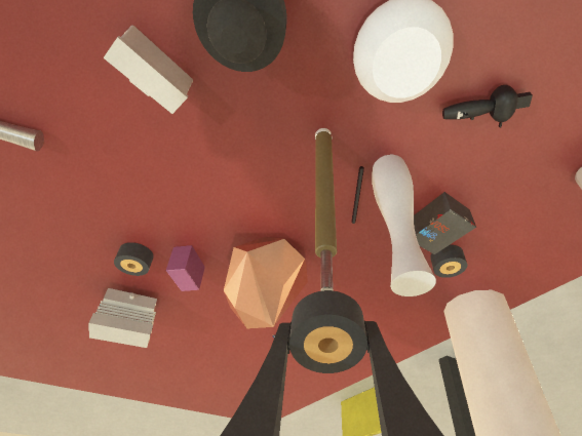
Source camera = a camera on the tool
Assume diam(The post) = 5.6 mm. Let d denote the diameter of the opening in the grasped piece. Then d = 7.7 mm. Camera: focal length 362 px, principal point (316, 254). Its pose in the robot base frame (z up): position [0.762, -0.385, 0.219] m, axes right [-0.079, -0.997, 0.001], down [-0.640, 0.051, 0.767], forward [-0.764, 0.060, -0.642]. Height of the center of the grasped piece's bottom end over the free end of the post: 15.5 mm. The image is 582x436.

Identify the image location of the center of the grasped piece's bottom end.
(327, 318)
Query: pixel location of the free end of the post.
(326, 290)
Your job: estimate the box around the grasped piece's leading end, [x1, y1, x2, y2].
[292, 289, 362, 345]
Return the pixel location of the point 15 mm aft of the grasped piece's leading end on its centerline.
(328, 343)
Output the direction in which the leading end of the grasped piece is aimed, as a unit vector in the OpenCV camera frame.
[0.01, -0.48, 0.87]
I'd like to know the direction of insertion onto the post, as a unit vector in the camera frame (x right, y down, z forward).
[0.00, -0.77, 0.64]
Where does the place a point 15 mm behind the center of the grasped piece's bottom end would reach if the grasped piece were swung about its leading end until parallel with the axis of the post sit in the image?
(328, 352)
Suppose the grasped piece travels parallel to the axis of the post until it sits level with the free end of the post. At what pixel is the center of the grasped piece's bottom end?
(326, 288)
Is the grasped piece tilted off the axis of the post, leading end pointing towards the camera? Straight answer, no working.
No
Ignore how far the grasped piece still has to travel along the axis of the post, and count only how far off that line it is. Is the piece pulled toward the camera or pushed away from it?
pulled
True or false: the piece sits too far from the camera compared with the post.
False
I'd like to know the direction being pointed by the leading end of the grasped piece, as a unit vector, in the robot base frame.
[-0.36, 0.02, -0.93]
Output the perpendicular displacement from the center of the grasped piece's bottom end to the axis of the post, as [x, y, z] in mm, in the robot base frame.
[-2.2, 0.1, 0.0]
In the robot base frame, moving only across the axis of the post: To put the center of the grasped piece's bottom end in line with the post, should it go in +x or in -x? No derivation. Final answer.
-x
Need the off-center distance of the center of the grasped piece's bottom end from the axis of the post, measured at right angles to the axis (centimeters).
0.22 cm
